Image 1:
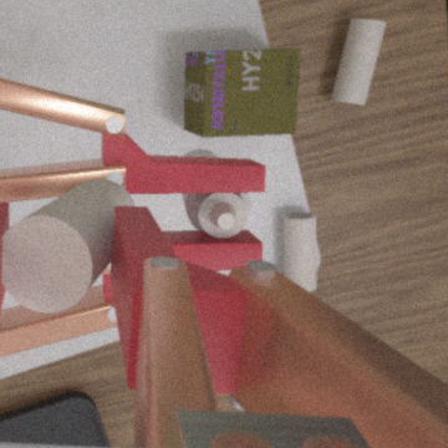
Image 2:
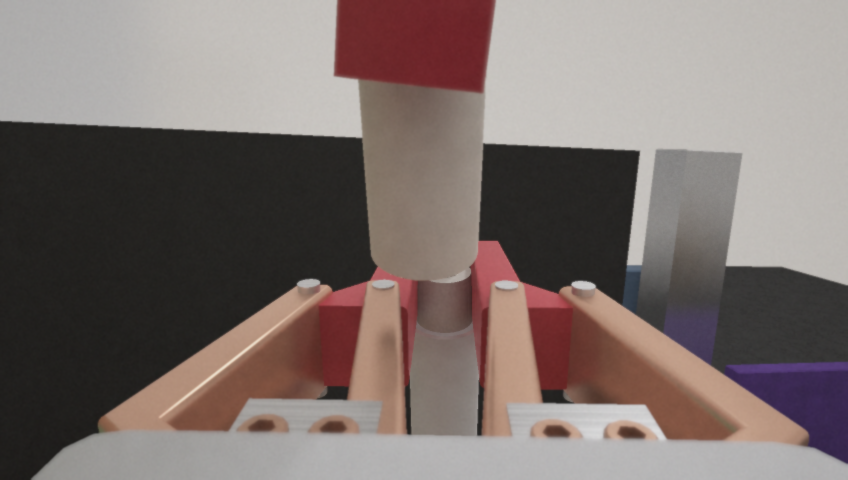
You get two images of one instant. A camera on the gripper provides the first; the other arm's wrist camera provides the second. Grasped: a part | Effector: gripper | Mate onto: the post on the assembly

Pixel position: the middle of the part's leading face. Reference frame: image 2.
(424, 250)
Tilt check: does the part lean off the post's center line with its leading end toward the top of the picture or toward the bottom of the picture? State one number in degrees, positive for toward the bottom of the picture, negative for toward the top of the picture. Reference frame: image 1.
-1
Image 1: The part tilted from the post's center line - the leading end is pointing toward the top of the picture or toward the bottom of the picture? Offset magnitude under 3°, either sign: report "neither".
neither
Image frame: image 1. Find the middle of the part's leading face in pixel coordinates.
(100, 214)
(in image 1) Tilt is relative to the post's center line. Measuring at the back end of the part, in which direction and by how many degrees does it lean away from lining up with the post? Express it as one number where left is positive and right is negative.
+9°
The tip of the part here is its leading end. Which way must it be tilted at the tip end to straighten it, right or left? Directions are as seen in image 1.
left
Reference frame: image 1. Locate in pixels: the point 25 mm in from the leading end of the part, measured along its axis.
(76, 235)
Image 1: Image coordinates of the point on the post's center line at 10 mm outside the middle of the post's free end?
(230, 229)
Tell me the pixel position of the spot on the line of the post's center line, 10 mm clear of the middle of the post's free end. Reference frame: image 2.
(445, 200)
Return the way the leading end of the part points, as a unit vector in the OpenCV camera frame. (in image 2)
[0.01, 0.86, 0.51]
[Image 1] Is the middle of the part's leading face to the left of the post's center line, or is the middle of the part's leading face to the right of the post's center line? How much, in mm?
33.9 mm left
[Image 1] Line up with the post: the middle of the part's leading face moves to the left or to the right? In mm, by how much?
33.9 mm right
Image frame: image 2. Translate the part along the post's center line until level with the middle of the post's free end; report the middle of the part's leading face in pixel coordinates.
(424, 303)
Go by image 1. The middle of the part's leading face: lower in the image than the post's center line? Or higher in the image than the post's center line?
Higher
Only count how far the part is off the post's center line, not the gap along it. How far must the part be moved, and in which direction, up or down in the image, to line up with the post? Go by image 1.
2.8 mm down
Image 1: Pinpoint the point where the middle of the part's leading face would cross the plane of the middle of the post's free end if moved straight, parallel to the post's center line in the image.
(103, 207)
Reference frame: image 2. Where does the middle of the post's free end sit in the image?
(444, 237)
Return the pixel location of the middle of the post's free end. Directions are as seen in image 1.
(226, 221)
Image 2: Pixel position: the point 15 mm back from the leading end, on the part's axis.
(423, 176)
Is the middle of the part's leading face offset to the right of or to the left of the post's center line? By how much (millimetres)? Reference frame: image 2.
4.4 mm left
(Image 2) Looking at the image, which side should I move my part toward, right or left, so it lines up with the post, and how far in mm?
Right, 4.4 mm
